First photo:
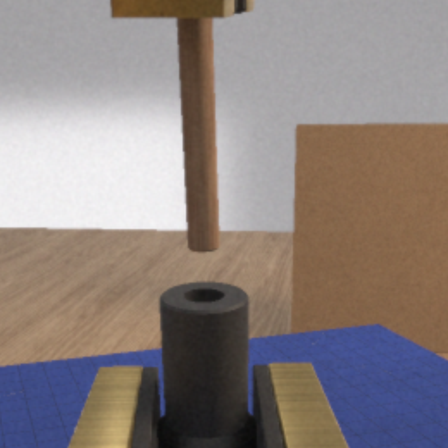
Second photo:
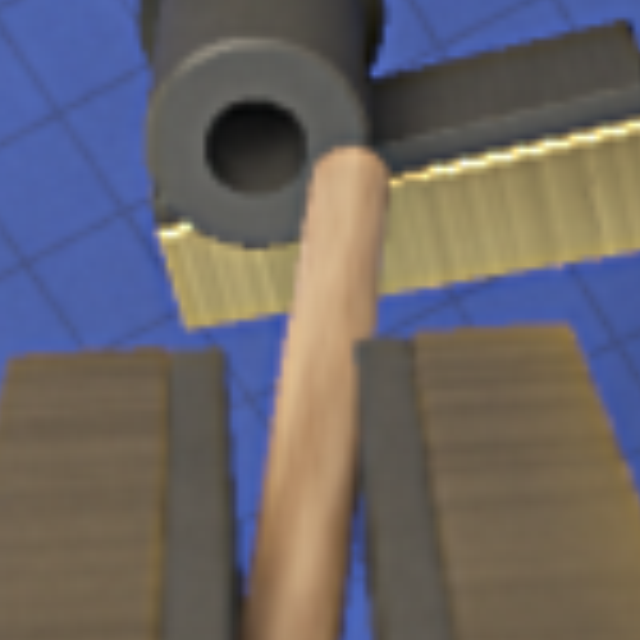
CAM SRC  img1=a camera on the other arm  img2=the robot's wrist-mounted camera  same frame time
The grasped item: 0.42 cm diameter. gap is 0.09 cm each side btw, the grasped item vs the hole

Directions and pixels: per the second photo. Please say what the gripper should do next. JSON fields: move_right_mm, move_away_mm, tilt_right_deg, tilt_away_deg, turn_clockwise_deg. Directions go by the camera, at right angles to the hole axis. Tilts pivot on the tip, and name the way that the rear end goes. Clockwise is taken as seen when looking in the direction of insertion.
{"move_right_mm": -5.3, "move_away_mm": 1.4, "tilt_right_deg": 4, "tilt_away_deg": -2, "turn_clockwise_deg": 0}
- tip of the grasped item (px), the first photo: [203, 249]
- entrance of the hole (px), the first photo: [204, 295]
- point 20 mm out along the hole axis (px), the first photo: [200, 151]
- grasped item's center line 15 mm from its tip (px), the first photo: [199, 129]
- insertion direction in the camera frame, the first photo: [0.01, 0.90, 0.44]
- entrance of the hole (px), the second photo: [255, 147]
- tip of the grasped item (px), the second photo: [351, 182]
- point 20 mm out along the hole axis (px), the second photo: [249, 298]
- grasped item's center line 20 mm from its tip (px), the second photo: [328, 360]
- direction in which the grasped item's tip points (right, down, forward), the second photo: [0.07, -0.49, 0.87]
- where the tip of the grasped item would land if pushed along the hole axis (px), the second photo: [349, 124]
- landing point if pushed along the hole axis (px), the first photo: [205, 308]

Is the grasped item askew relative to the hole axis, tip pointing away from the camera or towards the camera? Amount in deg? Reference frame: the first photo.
4.5° towards
